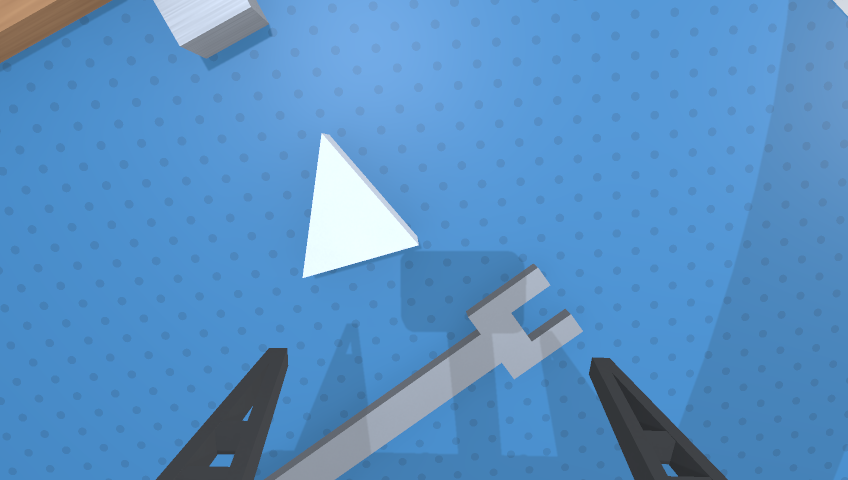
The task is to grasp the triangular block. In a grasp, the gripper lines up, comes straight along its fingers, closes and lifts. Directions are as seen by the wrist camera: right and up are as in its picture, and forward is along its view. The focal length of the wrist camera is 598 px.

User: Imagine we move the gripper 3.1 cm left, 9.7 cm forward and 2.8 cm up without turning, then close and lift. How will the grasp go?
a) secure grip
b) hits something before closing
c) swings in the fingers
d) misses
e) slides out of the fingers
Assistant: a

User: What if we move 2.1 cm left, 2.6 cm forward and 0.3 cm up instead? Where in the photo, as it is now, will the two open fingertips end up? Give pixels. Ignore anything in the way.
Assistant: [230, 327] and [484, 335]

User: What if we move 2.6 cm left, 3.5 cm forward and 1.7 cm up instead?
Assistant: [222, 271] and [462, 279]

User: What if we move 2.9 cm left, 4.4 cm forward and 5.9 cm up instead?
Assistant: [224, 124] and [453, 134]

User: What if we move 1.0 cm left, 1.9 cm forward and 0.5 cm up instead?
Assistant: [266, 322] and [531, 330]
